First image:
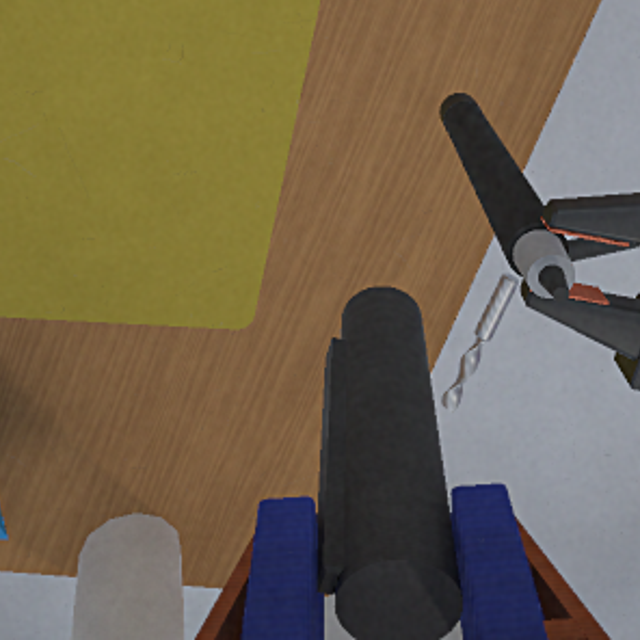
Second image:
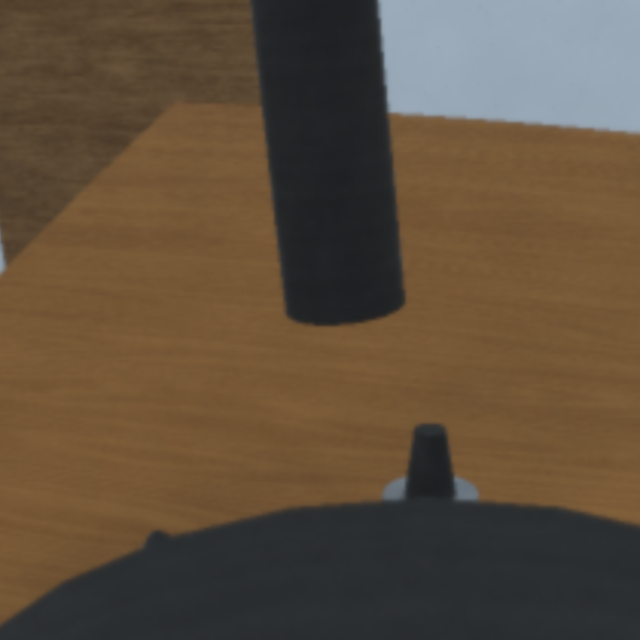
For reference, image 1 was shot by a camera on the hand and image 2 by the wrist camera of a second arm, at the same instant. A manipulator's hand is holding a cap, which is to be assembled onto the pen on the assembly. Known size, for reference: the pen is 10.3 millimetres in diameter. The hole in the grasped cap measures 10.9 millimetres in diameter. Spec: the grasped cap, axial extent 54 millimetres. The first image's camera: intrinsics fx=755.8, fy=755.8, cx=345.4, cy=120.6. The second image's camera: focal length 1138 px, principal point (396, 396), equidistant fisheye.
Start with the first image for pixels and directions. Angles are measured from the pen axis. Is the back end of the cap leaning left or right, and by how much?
Left, 2°
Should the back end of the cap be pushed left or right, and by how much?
Right, 2°
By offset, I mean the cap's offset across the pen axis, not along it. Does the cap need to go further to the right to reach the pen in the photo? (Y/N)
Y
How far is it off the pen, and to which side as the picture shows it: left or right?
32 mm to the left
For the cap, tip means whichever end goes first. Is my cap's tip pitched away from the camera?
No.
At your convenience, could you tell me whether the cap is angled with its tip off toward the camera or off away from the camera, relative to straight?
Toward
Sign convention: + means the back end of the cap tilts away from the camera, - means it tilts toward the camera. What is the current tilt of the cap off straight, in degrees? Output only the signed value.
+3
